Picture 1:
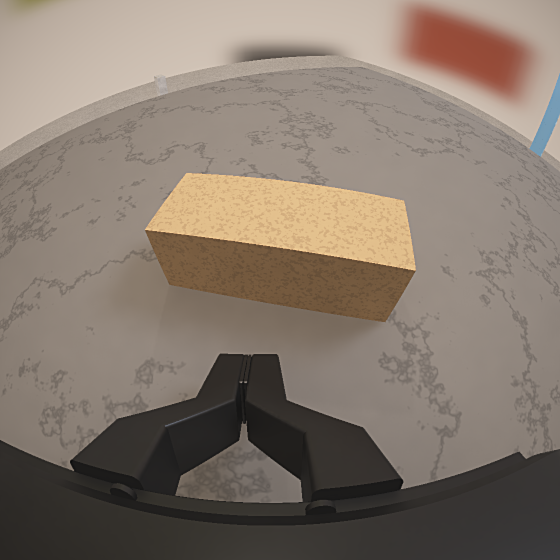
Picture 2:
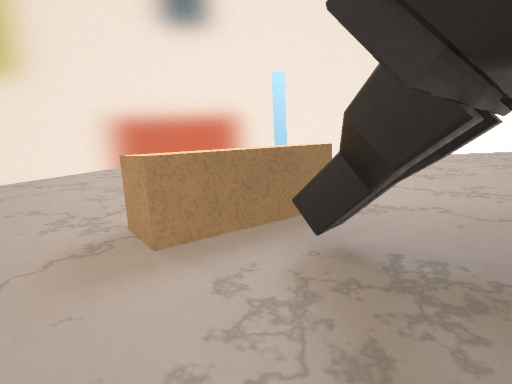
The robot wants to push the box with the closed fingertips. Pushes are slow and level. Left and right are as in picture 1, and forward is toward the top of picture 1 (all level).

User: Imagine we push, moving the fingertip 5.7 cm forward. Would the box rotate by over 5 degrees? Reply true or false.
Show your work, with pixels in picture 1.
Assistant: The push goes from (249, 374) to (255, 258).
In picture 1, it goes mostly up.
The center of mass is at (281, 242). Projected to the push's height, it's at (281, 250).
The push's line passes left of the center of mass.
Pushing up, left of the center of mass, turns it clockwise.
Answer: true

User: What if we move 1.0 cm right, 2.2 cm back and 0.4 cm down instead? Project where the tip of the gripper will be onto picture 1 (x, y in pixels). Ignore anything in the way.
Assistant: (274, 434)

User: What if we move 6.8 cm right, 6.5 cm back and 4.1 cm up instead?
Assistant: (511, 537)

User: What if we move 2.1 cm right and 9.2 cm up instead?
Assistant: (363, 122)
